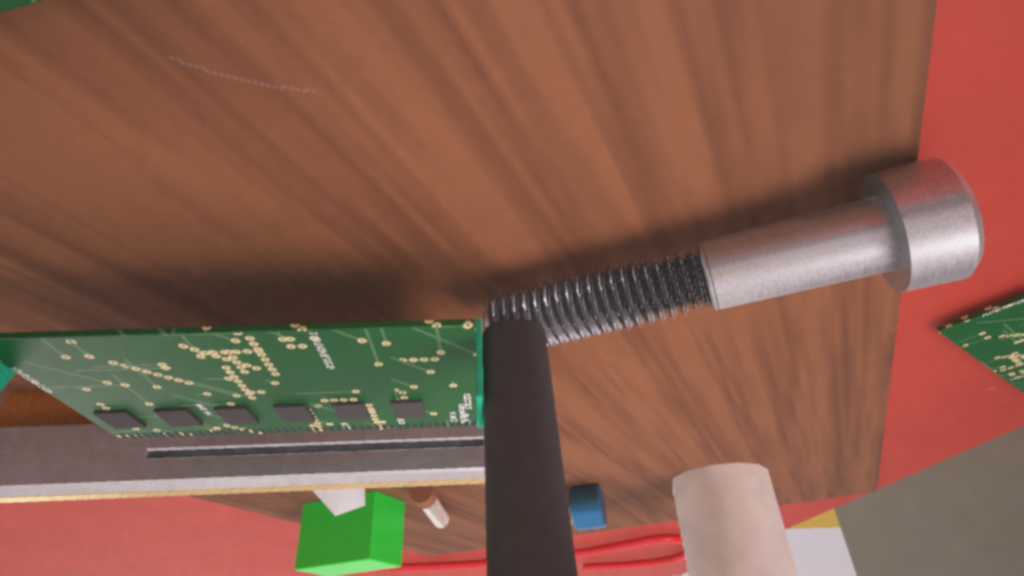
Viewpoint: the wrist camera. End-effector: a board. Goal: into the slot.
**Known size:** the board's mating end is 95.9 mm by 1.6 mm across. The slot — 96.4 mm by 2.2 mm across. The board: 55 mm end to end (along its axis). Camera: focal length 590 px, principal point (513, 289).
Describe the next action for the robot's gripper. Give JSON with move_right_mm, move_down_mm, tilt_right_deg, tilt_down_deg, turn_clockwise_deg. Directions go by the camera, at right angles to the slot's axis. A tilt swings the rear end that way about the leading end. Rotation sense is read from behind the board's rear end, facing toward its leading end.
{"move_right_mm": 0.0, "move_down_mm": 0.1, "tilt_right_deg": 0, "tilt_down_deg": 0, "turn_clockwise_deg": 0}
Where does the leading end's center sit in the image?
(303, 429)
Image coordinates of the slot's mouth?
(317, 447)
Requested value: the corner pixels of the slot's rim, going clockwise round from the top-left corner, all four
(154, 450), (476, 438), (476, 445), (152, 457)
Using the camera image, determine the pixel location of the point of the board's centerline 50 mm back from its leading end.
(234, 340)
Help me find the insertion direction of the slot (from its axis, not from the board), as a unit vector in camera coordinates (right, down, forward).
[-0.03, 0.55, 0.83]
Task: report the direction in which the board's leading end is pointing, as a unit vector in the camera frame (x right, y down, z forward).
[-0.02, 0.55, 0.83]
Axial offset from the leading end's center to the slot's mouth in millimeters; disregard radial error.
14.7 mm
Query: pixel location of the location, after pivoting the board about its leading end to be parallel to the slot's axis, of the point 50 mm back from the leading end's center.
(236, 340)
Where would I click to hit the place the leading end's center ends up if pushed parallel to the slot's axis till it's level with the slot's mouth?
(317, 447)
